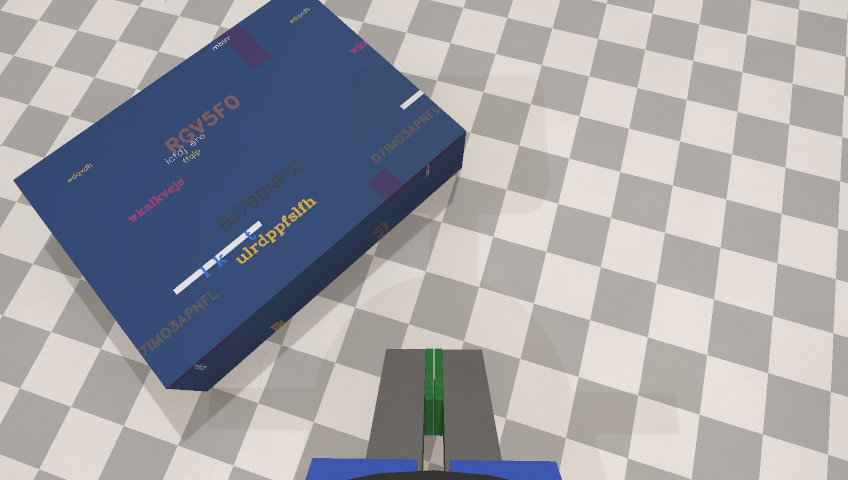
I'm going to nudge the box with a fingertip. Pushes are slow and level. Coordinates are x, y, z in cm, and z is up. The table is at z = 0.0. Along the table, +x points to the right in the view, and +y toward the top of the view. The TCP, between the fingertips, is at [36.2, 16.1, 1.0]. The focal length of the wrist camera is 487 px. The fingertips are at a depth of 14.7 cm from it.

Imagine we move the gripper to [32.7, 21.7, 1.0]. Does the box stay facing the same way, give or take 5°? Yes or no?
No

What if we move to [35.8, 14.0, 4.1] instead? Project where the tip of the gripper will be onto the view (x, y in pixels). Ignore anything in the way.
[417, 445]
